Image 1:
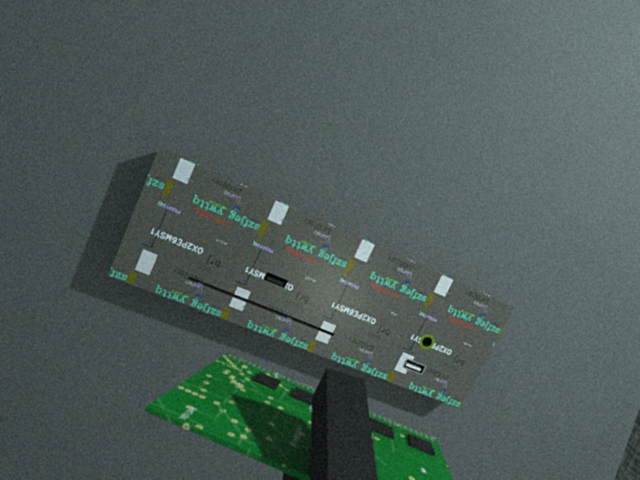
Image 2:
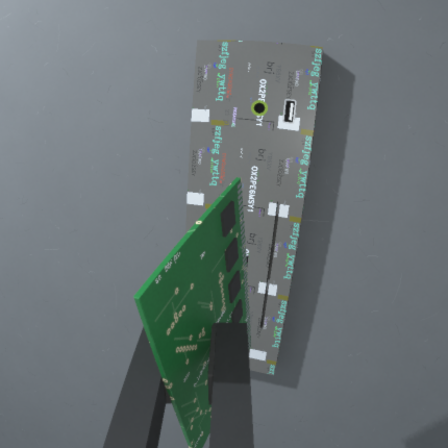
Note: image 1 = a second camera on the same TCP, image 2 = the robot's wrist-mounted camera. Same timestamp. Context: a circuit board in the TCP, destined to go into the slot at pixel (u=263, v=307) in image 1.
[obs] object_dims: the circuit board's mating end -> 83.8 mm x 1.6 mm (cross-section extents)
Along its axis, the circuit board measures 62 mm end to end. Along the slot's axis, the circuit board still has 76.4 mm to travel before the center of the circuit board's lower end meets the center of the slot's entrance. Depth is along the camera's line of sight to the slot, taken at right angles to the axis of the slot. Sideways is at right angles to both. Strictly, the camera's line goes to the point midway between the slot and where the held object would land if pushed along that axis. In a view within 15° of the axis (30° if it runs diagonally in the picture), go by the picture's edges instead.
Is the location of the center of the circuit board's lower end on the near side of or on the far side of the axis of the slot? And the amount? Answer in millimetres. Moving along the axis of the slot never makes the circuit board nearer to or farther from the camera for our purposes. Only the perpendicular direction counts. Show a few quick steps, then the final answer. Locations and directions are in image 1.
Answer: Image 1: leading end at [328, 396], slot at [263, 307]
Image 2: leading end at [245, 275], slot at [269, 269]
Let g be the gap along the axis, d the offset away from image 1's camera, and s the offset to the right in image 1
s ≈ 22.6 mm
In image 1 it looks 33.4 mm out along the axis: 0.32 g + 0.94 d - 0.14 s = 33.4
In image 2 it looks 6.1 mm out along the axis: 0.38 g - 0.68 d - 0.63 s = 6.1
Solving: g = 76.5 mm, d = 12.8 mm
So: 12.8 mm to the far side
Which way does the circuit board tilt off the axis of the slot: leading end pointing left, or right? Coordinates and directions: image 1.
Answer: right
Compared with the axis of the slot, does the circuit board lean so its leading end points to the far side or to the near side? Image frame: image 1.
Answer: far side
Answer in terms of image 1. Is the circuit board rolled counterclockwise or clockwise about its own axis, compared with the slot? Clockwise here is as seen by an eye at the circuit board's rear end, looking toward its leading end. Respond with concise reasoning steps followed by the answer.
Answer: Across its leading end, its midline runs from [231, 356] to [430, 438]
Matched to the slot, that would run from [234, 349] to [427, 445]
So it's rolled about 4° counterclockwise
So: counterclockwise
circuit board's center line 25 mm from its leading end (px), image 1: [322, 420]
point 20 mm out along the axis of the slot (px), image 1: [263, 320]
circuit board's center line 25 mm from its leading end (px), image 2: [221, 317]
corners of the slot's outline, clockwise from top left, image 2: [276, 204], [280, 204], [263, 326], [260, 325]
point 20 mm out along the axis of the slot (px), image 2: [264, 281]
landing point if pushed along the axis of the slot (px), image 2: [273, 228]
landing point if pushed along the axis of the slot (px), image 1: [308, 323]
